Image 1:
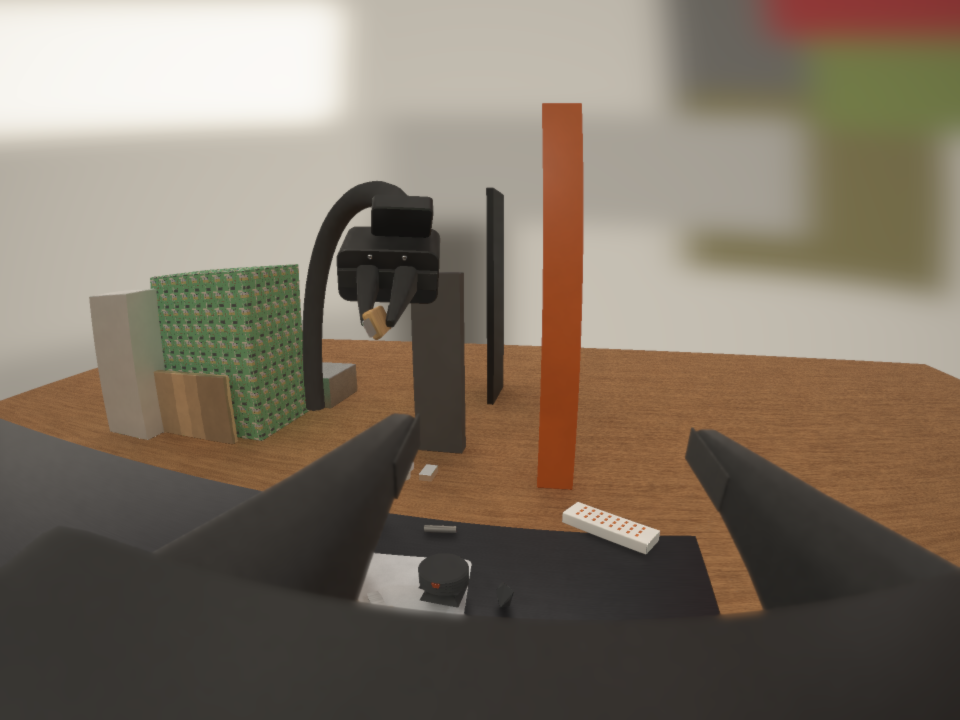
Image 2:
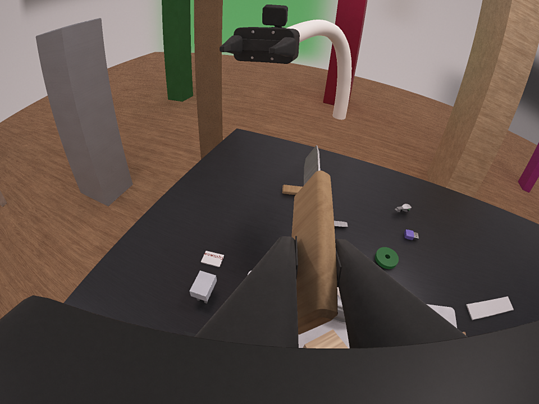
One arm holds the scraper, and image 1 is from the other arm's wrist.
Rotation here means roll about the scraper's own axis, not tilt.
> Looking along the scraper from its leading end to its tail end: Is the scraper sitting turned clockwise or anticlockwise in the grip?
Anticlockwise

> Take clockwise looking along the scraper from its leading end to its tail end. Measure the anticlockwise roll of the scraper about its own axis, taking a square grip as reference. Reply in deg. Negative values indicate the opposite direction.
29
